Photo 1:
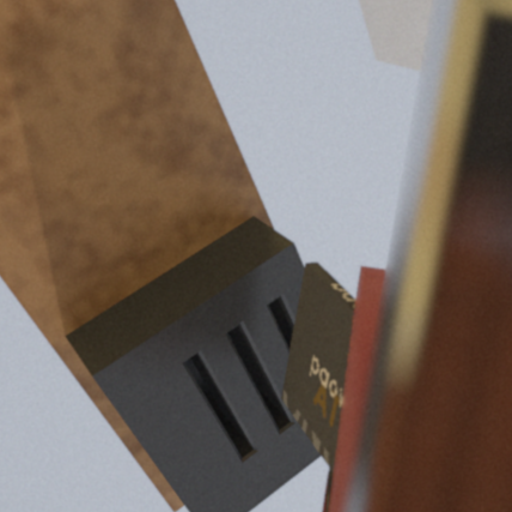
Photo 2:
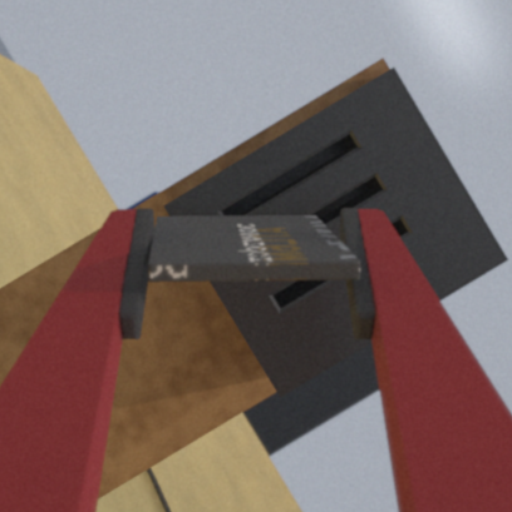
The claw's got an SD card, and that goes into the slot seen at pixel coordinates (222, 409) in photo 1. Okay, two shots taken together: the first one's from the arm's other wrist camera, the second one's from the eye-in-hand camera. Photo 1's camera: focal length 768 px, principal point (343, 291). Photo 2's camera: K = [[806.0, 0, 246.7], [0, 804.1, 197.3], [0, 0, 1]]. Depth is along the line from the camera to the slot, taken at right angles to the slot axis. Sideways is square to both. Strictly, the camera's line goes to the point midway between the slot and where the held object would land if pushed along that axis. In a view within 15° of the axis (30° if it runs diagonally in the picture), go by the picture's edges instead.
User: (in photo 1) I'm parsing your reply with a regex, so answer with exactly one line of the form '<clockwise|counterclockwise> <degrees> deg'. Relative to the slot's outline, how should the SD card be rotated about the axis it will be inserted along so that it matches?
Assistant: counterclockwise 31 deg

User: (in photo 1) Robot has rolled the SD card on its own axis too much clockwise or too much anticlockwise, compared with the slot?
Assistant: clockwise

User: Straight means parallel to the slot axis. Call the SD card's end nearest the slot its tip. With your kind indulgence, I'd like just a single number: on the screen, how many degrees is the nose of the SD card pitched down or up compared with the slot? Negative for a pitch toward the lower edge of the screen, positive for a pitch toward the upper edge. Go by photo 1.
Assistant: +7°

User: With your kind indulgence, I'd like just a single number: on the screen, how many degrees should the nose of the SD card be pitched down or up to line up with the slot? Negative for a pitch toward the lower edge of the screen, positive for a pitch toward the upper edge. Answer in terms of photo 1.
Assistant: -7°

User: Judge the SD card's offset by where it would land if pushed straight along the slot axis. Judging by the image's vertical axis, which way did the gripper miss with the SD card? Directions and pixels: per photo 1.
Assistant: Up

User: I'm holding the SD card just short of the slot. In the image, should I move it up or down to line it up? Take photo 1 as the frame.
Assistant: down

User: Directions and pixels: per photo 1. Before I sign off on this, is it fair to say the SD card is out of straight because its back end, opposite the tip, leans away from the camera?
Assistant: No
